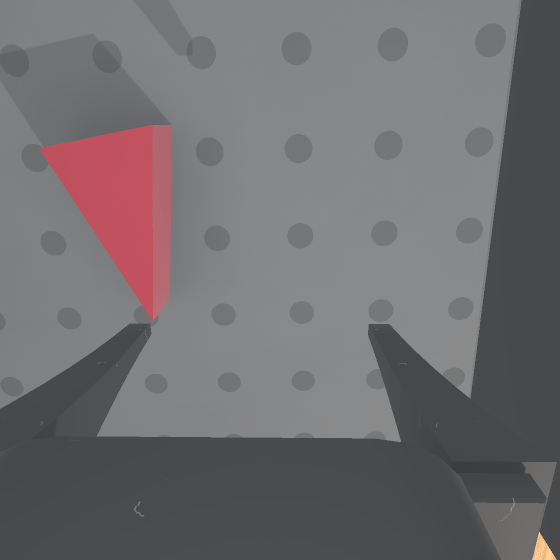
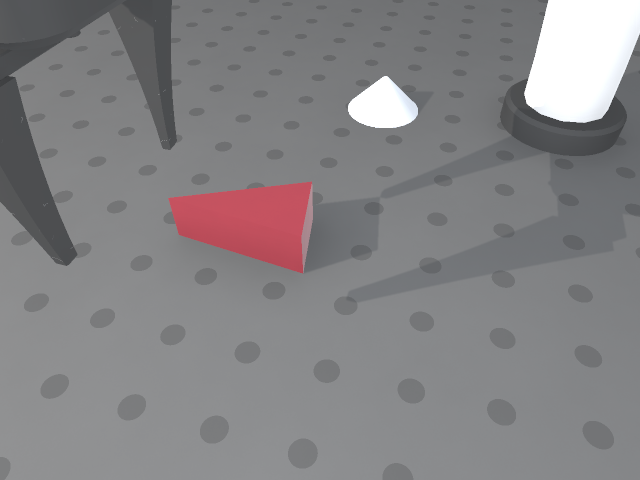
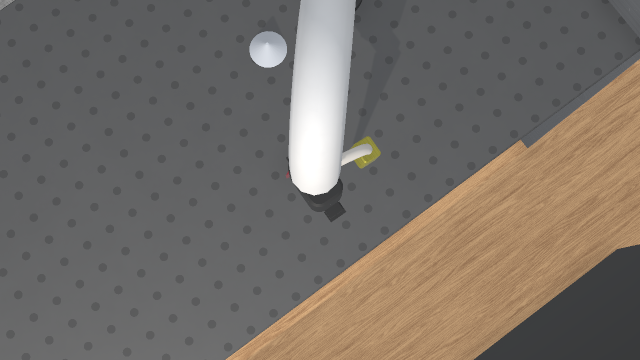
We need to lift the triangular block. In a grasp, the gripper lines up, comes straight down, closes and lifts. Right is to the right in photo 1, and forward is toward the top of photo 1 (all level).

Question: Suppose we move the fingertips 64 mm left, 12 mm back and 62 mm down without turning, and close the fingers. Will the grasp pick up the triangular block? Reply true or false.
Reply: true

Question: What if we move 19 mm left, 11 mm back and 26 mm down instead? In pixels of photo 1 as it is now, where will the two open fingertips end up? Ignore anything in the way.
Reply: (125, 323) and (307, 324)

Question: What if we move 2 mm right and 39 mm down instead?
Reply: (182, 288) and (356, 288)

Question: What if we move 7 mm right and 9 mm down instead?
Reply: (176, 318) and (383, 318)

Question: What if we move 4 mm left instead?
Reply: (139, 328) and (356, 328)
